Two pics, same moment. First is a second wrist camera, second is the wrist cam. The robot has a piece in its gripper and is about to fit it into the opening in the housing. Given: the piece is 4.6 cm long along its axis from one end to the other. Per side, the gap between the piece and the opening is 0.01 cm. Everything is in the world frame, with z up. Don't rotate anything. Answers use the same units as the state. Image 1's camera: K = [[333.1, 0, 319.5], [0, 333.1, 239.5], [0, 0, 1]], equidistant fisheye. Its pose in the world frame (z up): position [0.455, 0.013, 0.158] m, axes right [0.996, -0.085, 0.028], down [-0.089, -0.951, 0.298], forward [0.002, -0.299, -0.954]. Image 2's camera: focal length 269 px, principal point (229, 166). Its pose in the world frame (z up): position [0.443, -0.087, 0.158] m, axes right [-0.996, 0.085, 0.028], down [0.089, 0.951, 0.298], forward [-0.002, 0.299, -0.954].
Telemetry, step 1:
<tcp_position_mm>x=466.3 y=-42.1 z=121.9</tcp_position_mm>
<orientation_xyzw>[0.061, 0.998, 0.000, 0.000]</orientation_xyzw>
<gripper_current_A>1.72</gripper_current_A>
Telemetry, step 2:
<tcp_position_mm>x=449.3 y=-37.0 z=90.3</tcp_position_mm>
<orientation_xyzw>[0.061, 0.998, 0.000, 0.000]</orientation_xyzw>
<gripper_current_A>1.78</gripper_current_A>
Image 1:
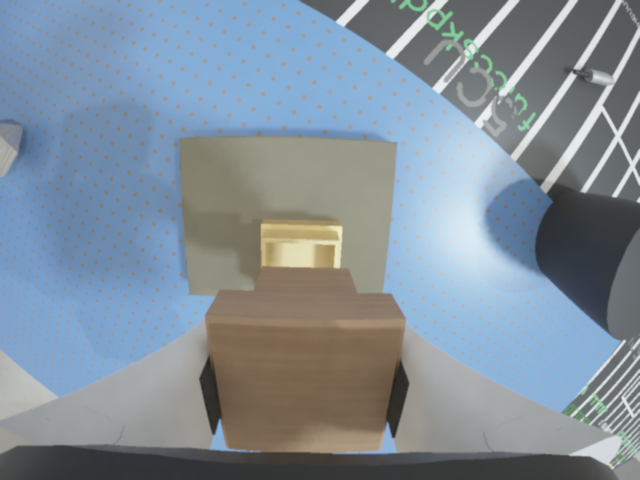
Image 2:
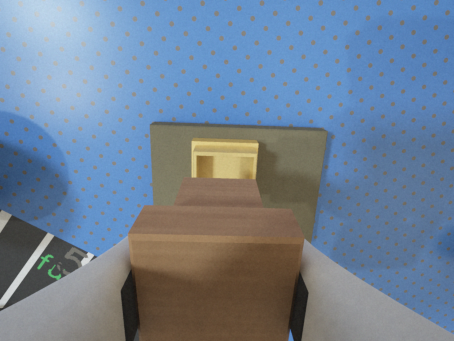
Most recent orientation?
[0.061, 0.998, 0.000, 0.000]

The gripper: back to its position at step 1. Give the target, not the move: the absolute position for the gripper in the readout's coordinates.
x=466.3 y=-42.1 z=121.9

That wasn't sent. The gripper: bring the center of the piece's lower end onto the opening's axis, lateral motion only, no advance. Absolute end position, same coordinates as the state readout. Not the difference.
x=446.9 y=-37.6 z=90.3
